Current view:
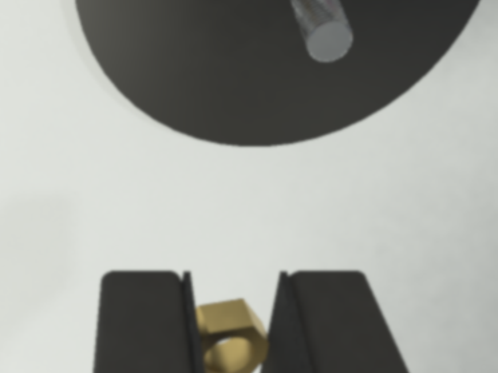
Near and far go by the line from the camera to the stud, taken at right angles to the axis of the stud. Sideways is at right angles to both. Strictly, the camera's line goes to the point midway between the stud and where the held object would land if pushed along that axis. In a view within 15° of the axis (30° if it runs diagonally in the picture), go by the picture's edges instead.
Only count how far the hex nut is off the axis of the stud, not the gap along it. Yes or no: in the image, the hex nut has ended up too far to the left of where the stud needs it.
Yes
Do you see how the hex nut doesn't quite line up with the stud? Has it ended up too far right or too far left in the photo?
It's ended up too far left.
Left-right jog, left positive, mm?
-22.4 mm
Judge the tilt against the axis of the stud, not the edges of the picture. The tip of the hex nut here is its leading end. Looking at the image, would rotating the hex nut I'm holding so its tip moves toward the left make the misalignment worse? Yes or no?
Yes
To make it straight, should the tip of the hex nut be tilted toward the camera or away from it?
The tip should be tilted 5° away from the camera.
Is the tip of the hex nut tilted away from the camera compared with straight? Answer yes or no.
no
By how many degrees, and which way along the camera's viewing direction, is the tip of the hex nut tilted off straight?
5° toward the camera
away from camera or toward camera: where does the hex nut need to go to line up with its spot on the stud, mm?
toward camera, 15.2 mm
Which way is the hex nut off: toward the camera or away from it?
Away from the camera, 15.2 mm.
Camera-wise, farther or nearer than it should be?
Farther
